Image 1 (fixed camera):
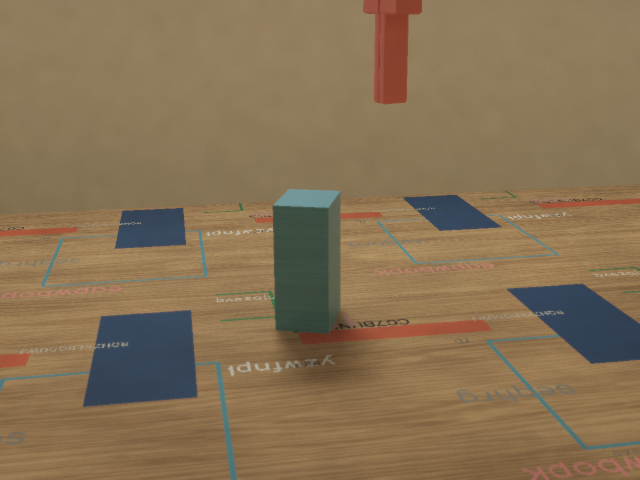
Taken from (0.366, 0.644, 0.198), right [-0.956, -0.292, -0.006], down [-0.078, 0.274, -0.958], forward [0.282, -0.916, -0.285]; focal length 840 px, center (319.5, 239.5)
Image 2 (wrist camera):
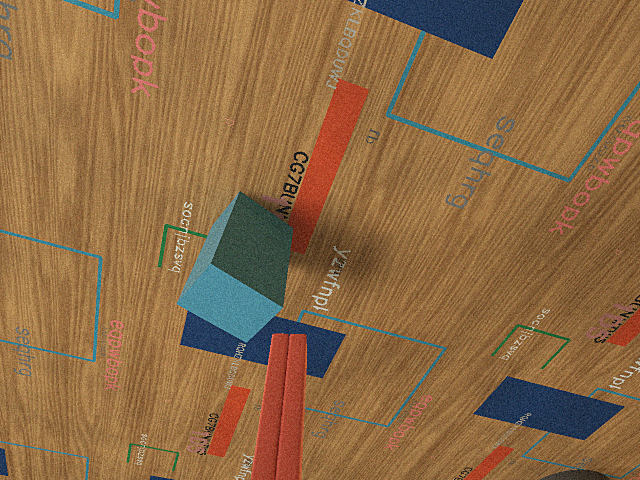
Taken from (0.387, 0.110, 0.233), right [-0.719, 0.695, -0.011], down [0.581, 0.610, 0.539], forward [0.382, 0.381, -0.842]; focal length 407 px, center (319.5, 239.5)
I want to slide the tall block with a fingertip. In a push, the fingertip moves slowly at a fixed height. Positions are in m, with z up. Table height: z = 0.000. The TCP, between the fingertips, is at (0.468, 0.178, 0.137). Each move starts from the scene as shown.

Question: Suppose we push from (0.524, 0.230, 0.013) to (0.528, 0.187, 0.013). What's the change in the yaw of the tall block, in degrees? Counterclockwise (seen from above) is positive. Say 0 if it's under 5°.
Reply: -45

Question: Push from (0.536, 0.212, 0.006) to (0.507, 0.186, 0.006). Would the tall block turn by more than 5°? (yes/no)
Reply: yes

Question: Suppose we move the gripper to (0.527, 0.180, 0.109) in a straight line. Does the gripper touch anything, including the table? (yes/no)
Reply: no
